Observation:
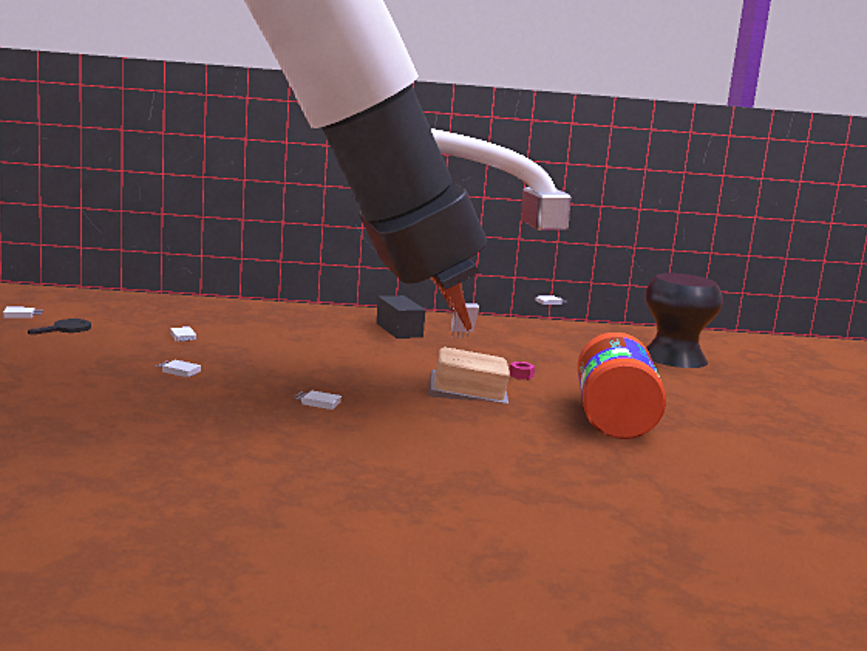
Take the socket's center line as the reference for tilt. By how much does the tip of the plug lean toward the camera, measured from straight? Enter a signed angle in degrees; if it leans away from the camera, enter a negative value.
-21°

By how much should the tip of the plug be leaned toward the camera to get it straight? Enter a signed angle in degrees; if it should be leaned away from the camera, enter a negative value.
21°

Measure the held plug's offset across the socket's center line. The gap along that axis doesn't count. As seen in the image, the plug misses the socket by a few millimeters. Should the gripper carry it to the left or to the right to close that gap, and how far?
To the right, 4.1 mm
